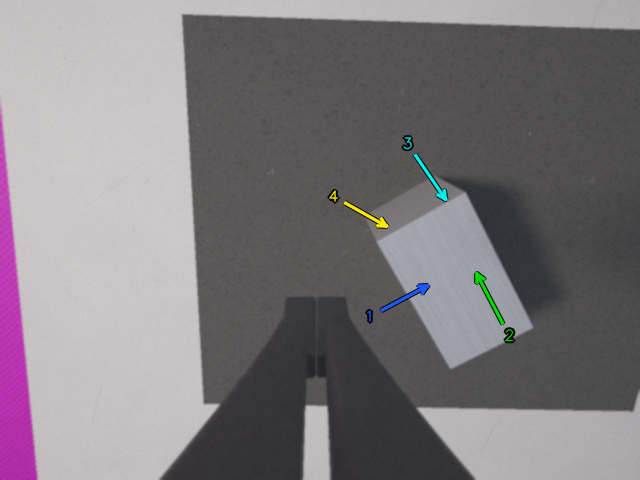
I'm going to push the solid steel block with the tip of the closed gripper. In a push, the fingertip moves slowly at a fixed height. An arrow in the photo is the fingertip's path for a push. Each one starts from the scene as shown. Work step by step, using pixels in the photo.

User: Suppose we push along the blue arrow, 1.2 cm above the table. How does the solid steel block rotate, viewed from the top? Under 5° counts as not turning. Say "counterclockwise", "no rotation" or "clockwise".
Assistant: Center of mass: [442, 267]
Path: [382, 310] to [427, 285]
Looking along the push, its line passes 2.0 cm right of the center of mass.
Pushing on the right turns it counterclockwise.
Answer: counterclockwise

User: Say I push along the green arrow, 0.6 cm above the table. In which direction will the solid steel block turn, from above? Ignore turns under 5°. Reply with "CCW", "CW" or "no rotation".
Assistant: Center of mass: [442, 267]
Path: [502, 323] to [476, 273]
Looking along the push, its line passes 2.5 cm right of the center of mass.
Pushing on the right turns it counterclockwise.
Answer: CCW
